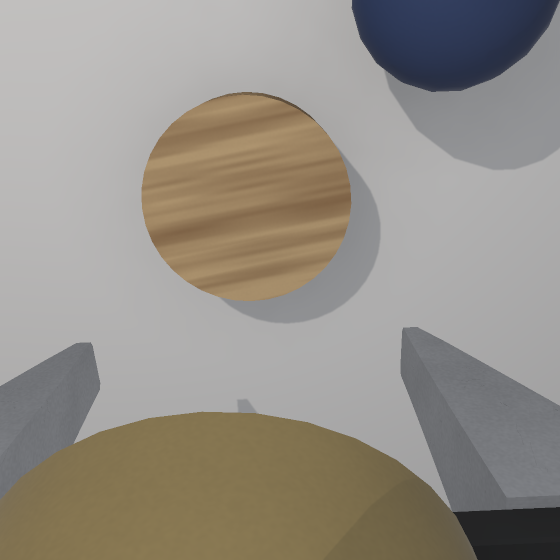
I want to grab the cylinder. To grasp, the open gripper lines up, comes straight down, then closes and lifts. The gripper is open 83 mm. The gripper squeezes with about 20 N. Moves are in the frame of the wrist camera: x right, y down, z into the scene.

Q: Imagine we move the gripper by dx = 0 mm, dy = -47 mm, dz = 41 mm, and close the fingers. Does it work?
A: Yes

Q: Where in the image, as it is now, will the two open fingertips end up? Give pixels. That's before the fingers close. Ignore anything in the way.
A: [136, 212] and [372, 201]

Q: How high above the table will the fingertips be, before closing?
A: 10 mm
